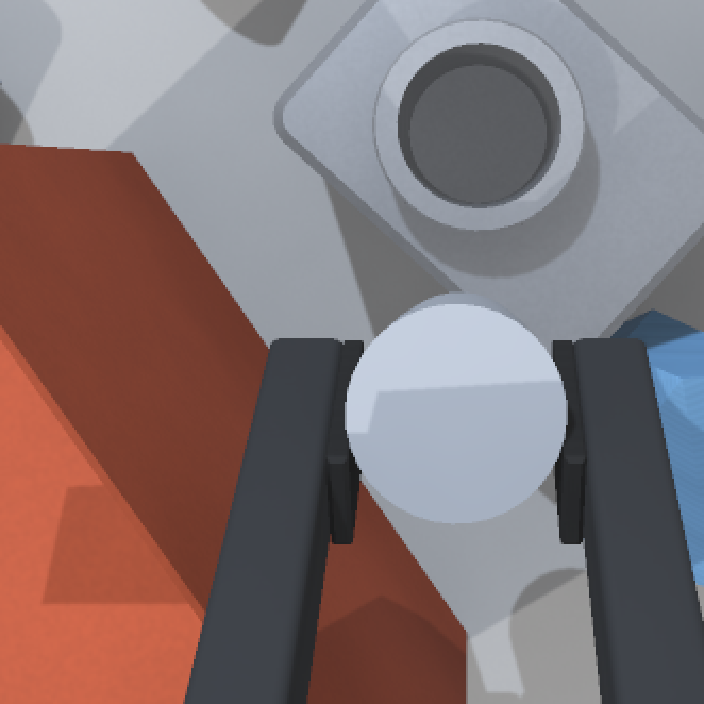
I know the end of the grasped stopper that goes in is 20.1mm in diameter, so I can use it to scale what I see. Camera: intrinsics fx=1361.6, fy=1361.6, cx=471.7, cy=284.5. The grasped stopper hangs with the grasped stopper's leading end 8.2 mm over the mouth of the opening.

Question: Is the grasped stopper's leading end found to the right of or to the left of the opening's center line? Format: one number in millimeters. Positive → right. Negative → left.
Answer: -2.4

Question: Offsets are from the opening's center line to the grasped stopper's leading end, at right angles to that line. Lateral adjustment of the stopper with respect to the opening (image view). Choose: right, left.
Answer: Right
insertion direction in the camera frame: [0.00, -0.08, 1.00]

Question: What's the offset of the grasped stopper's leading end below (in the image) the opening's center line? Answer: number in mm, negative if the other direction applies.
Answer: 29.3
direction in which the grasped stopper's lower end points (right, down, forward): [0.00, -0.07, 1.00]
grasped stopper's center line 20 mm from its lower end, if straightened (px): [457, 394]
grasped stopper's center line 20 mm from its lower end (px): [457, 392]
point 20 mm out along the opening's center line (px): [480, 119]
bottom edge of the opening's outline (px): [479, 208]
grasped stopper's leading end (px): [459, 367]
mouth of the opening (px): [479, 126]
